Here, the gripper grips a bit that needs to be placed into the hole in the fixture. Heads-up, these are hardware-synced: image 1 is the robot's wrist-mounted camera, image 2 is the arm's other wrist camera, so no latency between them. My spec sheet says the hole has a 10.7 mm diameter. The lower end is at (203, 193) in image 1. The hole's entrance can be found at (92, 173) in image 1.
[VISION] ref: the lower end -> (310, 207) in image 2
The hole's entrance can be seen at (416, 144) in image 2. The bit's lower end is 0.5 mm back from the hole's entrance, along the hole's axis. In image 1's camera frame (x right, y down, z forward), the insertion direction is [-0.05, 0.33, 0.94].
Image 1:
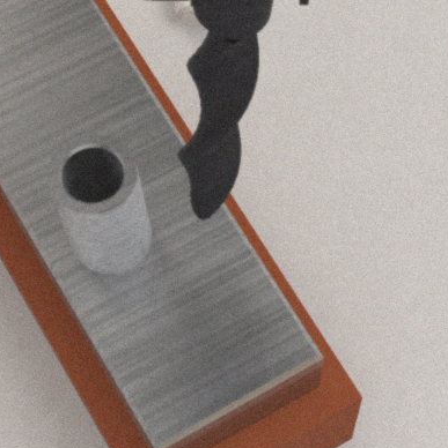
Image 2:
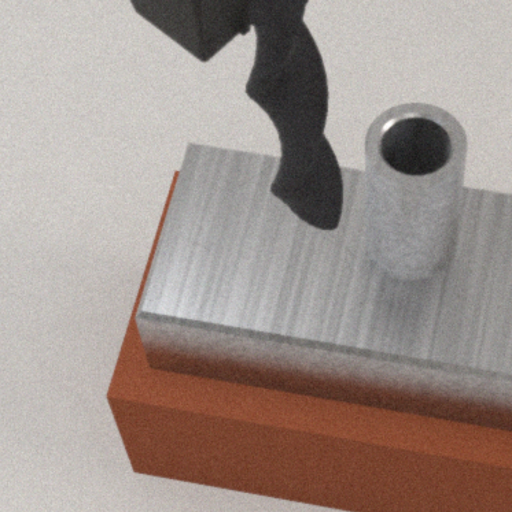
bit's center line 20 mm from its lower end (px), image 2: (296, 138)
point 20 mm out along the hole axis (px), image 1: (75, 115)
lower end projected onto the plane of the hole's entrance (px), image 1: (203, 194)
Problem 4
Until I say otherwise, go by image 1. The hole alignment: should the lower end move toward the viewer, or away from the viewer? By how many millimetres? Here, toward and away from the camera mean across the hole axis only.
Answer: 8 mm away
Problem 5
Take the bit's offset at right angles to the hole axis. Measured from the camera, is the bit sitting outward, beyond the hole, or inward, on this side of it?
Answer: Inward
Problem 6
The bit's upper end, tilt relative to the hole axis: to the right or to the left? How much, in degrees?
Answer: 7° right
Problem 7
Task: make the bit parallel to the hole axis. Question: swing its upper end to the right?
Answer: no
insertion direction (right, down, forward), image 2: [0.01, 0.44, 0.90]
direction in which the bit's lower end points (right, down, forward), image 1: [-0.17, 0.36, 0.92]
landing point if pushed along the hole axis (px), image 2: (310, 209)
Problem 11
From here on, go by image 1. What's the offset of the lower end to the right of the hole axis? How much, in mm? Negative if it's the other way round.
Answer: 18
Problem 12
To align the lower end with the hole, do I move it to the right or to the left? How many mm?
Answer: 18 mm left
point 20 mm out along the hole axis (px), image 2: (420, 57)
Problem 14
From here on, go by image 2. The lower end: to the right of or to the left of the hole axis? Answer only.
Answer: left
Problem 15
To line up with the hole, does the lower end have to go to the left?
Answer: no
